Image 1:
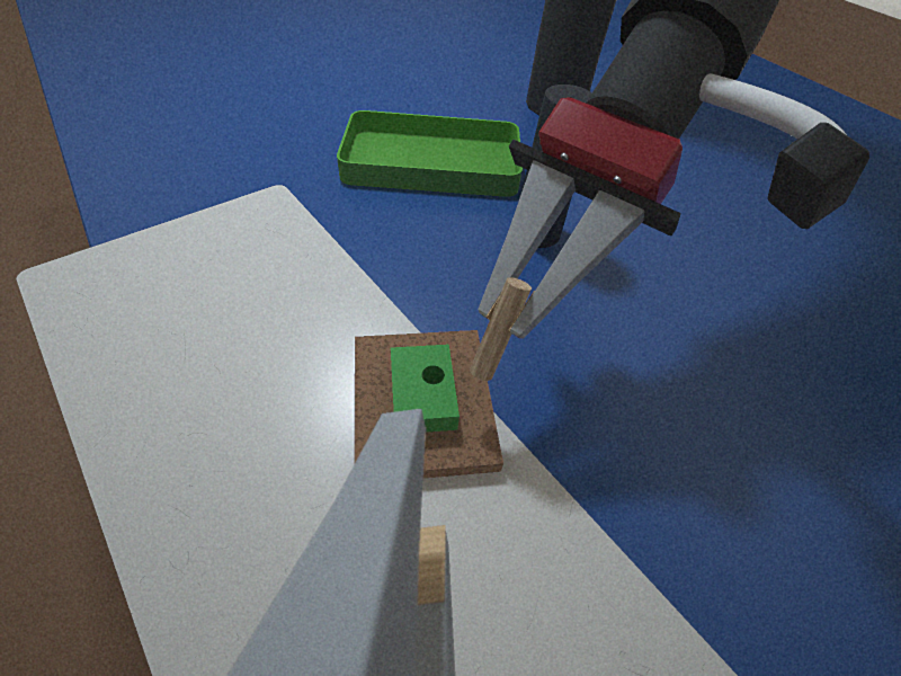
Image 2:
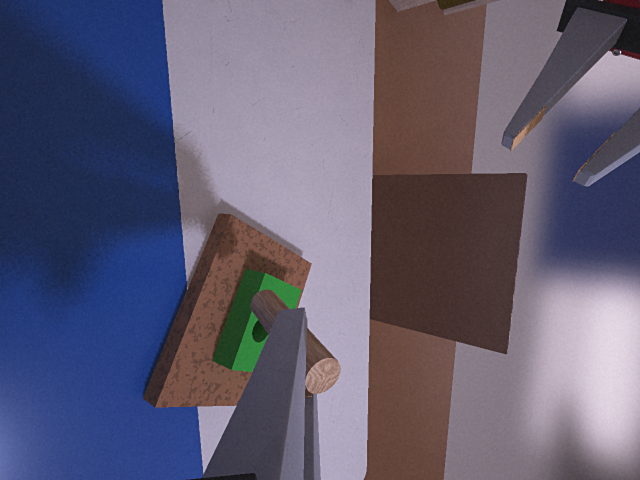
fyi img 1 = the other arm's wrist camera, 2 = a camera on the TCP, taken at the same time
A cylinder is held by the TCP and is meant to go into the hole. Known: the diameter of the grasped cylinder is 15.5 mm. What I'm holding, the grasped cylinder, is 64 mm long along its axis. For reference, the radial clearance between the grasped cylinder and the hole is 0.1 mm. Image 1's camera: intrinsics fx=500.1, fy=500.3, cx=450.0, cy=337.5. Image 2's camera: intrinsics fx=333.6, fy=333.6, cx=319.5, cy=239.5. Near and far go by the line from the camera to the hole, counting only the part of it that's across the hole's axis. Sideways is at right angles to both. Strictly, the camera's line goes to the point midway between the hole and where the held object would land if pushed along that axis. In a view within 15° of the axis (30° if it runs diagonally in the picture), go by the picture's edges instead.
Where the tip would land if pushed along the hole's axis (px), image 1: (478, 391)
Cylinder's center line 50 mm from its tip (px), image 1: (509, 305)
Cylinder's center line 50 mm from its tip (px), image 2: (306, 354)
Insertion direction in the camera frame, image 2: [-0.82, -0.10, 0.57]
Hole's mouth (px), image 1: (433, 374)
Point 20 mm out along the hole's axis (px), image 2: (285, 338)
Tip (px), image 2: (264, 302)
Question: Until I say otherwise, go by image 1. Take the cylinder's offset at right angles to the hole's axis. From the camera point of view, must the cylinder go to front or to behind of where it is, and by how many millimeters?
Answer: To behind, 9 mm
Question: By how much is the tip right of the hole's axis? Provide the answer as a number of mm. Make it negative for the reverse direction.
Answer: +31
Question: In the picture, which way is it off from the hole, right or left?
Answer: right
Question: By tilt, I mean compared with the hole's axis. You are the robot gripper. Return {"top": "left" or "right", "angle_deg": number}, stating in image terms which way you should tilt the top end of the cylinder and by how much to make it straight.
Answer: {"top": "left", "angle_deg": 12.9}
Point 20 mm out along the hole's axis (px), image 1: (434, 357)
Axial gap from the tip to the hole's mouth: 21 mm
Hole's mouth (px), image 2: (261, 329)
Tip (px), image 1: (481, 373)
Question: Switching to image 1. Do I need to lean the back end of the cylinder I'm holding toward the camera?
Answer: Yes.
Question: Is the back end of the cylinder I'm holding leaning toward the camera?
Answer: No.
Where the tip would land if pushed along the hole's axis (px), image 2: (238, 295)
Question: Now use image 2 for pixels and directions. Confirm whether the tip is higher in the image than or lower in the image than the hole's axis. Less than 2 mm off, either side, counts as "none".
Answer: Higher
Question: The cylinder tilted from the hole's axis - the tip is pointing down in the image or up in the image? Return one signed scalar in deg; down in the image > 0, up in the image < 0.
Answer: -19.2
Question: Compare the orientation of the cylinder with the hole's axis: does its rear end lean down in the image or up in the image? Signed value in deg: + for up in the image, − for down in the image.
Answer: -19.2
